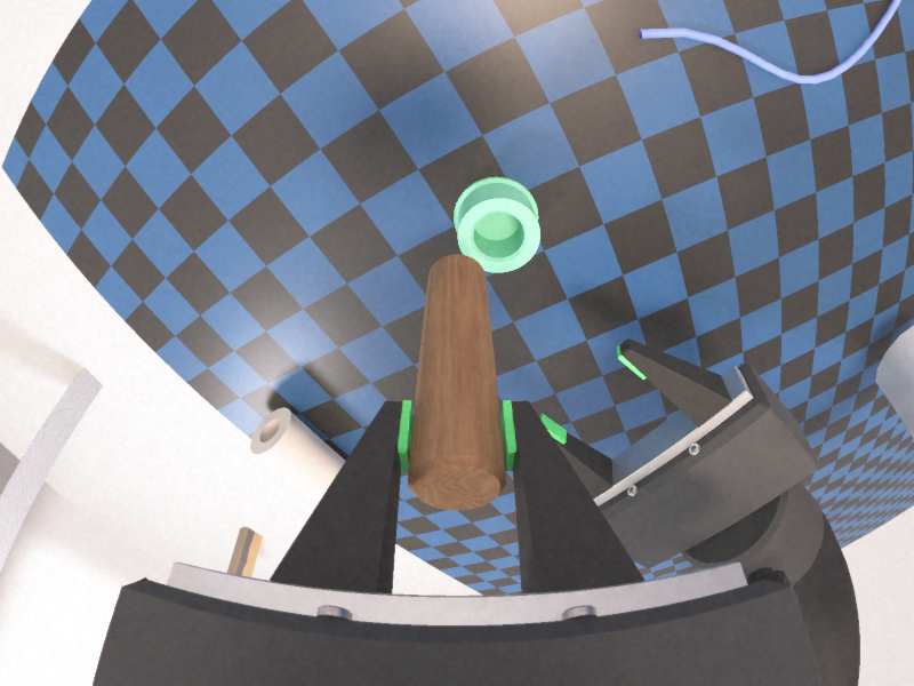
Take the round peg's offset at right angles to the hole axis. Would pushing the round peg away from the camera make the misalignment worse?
Yes

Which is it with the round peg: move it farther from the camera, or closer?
Move it closer to the camera, 0.9 mm.

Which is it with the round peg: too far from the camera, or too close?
Too far from the camera, 0.9 mm.

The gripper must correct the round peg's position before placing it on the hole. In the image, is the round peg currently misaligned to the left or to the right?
To the left

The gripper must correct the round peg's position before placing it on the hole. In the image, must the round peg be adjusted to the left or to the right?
To the right

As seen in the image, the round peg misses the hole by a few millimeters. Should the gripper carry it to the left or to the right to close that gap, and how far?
To the right, 16.9 mm
